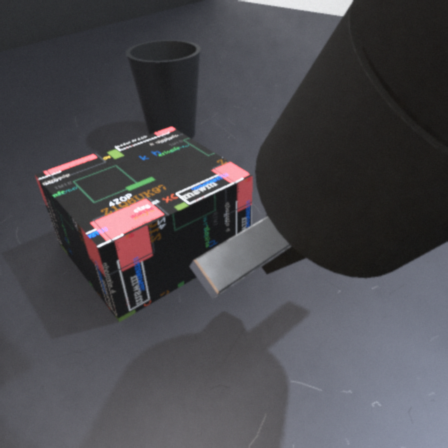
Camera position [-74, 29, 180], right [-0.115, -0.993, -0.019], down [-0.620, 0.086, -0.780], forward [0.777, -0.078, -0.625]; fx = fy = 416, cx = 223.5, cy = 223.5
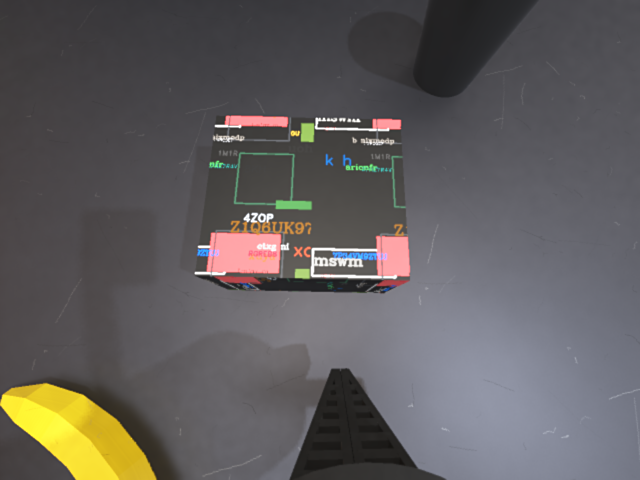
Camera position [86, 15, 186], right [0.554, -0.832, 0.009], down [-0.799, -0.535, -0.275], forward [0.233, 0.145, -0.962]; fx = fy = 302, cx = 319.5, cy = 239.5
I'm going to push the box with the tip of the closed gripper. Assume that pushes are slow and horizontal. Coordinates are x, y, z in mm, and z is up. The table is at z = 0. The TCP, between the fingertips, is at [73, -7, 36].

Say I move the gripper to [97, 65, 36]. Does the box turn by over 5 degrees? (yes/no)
yes
